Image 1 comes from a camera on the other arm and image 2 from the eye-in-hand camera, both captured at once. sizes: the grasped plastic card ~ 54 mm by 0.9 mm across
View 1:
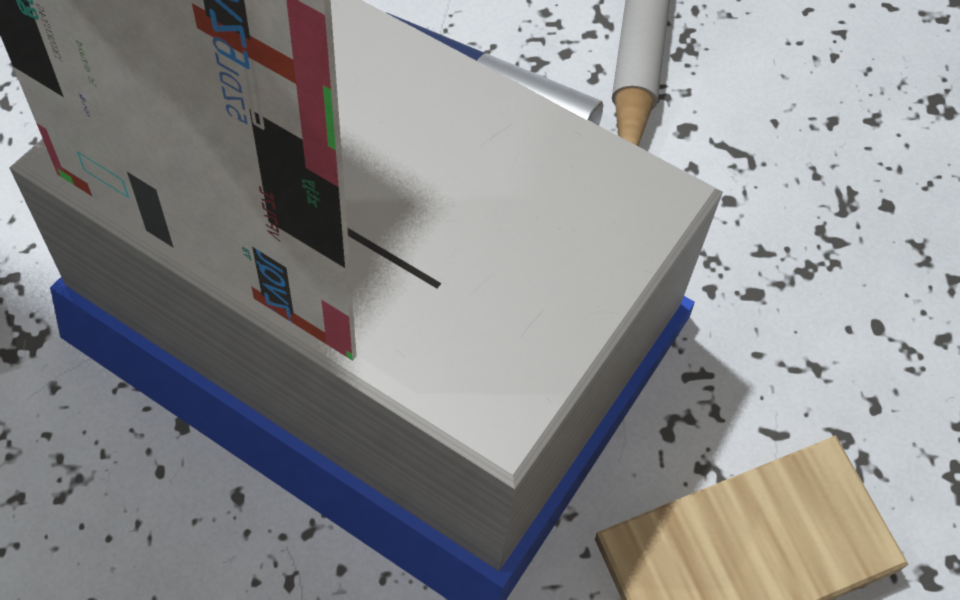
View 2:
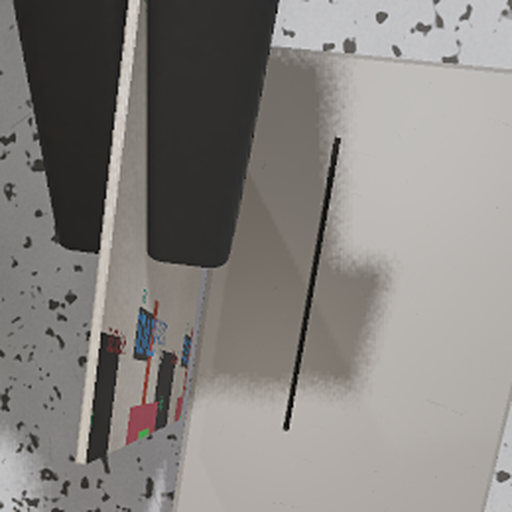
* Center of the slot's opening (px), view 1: (296, 201)
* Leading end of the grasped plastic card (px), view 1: (201, 262)
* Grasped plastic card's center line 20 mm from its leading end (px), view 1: (177, 175)
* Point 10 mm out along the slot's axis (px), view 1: (290, 161)
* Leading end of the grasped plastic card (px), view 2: (199, 273)
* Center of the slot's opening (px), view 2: (310, 290)
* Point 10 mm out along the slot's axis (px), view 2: (313, 284)
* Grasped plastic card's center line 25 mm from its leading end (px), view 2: (186, 252)
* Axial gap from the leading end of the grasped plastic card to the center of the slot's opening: 9 mm
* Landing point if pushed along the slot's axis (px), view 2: (203, 279)
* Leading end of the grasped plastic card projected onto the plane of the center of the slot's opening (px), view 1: (210, 296)

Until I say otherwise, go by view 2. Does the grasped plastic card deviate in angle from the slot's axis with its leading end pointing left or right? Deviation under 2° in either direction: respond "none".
none

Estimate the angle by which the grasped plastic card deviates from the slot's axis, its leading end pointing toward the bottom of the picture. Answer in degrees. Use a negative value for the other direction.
0

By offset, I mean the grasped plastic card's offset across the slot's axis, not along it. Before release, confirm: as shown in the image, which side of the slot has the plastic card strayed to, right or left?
Left

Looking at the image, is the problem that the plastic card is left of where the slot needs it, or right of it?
It's left of it.

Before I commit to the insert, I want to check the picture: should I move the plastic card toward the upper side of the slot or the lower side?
Move it toward the lower side in the picture.

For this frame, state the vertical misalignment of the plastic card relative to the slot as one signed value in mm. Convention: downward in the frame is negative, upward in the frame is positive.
+2 mm
